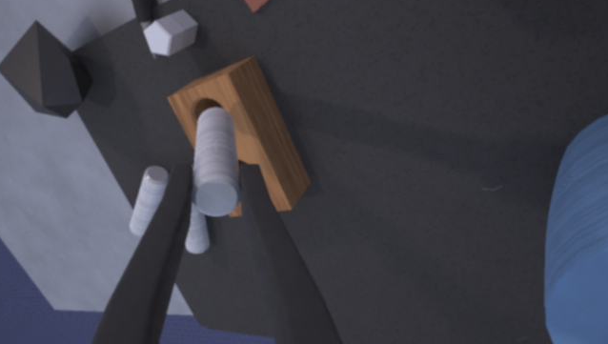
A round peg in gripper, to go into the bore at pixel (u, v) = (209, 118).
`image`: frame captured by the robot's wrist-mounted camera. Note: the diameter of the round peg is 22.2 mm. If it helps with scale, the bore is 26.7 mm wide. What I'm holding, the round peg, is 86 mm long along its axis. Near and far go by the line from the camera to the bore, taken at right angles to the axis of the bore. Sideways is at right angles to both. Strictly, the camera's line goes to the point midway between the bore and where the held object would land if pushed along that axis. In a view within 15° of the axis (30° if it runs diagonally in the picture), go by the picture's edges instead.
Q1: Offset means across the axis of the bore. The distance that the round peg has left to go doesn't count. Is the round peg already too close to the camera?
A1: Yes

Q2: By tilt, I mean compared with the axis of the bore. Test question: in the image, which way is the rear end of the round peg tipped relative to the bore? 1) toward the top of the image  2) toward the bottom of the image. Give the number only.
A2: 2

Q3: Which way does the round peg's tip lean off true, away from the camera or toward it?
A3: Away
